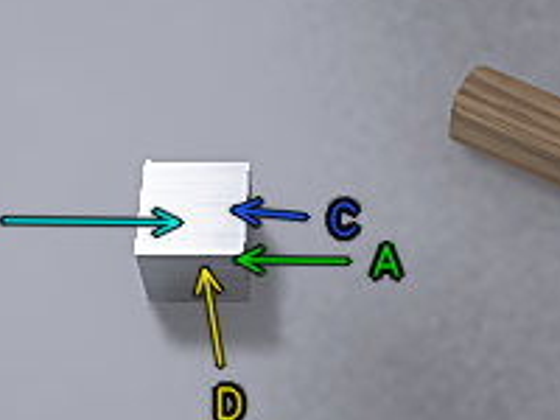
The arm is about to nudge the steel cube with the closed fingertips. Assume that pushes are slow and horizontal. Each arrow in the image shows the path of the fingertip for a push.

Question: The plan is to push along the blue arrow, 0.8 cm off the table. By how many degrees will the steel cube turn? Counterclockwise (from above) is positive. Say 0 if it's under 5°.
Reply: 24
